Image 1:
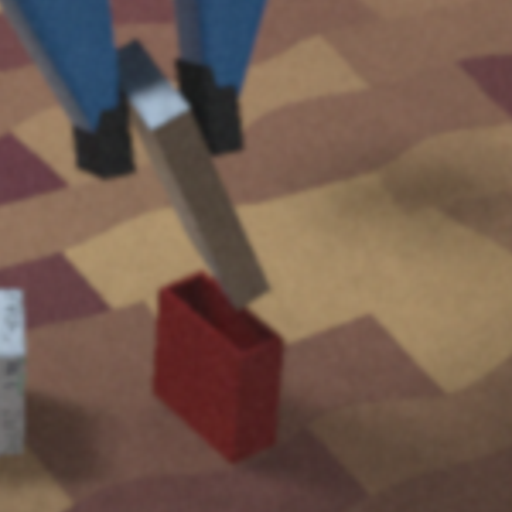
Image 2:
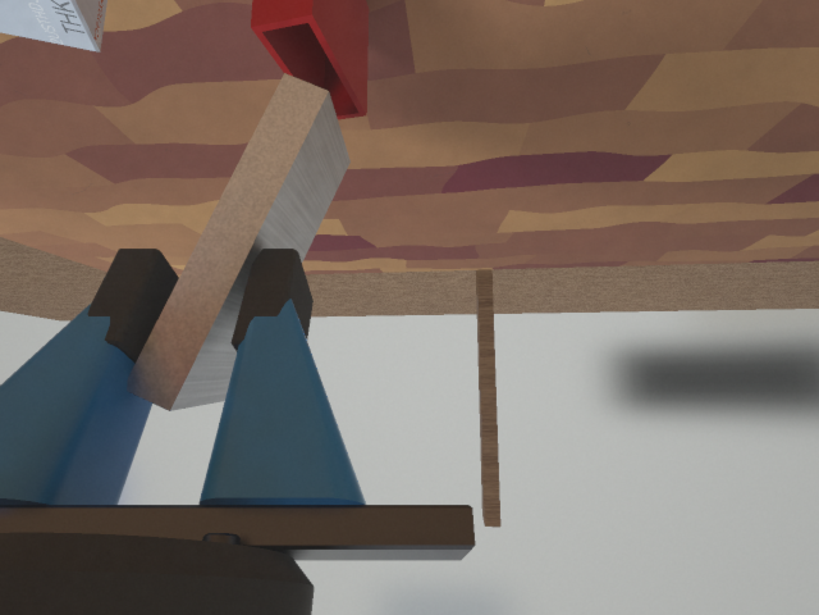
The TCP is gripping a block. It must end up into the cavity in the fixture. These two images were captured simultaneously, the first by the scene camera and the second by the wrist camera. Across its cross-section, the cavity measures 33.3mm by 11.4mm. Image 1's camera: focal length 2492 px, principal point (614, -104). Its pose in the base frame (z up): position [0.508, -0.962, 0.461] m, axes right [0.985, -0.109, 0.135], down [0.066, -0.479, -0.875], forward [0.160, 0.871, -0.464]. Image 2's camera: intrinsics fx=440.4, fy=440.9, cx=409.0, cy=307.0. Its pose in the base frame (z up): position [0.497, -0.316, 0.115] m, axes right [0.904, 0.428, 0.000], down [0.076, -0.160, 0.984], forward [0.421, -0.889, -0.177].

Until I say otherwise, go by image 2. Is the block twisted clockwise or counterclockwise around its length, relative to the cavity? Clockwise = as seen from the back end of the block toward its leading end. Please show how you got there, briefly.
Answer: Across its leading end, its midline runs from (303, 115) to (341, 131)
Matched to the cavity, that would run from (305, 118) to (340, 128)
So it's rolled about 13° clockwise
=> clockwise
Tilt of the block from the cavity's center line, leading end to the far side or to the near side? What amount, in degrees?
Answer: near side, 8°
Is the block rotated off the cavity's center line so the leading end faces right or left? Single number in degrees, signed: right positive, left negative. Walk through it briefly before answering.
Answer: Leading end at (322, 123)
50 mm back along its center line: (232, 306)
If it were straight, that would be at (314, 322)
The difference has a component of 85.7 px left
At about 4.5 px/mm, that's 85.7 / 4.5 = 19.0 mm
Its back end leans asin(19.0 / 50) = 22° that way, so its leading end points right
=> 22
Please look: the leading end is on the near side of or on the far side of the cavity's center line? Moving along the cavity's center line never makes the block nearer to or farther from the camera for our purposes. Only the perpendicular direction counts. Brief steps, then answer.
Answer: Image 2: leading end at (322, 123), cavity at (316, 77)
Image 1: leading end at (229, 263), cavity at (221, 312)
Let g be the gap along the axis, d the offset away from image 2's camera, and s the offset to the right in image 2
s ≈ 1.9 mm
In image 2 it looks 9.9 mm out along the axis: 0.8 g + 0.6 d - 0.01 s = 9.9
In image 1 it looks 13.0 mm out along the axis: 0.79 g - 0.6 d + 0.15 s = 13.0
Solving: g = 14.2 mm, d = -2.4 mm
=> near side
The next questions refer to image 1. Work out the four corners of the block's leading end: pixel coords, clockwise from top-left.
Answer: (188, 238), (221, 218), (272, 290), (237, 311)
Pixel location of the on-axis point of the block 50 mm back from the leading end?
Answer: (171, 141)
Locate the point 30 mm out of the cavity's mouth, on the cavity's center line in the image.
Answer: (228, 222)
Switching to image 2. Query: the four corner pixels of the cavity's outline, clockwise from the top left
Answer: (261, 31), (308, 22), (359, 113), (323, 118)
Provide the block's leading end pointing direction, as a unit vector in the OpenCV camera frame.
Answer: [0.40, -0.91, 0.12]
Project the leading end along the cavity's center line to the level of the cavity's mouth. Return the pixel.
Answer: (324, 72)
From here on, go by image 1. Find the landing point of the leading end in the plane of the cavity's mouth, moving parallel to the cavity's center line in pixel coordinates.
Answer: (226, 306)
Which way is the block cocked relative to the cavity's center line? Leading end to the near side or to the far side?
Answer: far side
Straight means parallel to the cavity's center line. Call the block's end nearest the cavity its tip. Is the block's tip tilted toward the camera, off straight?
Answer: No.
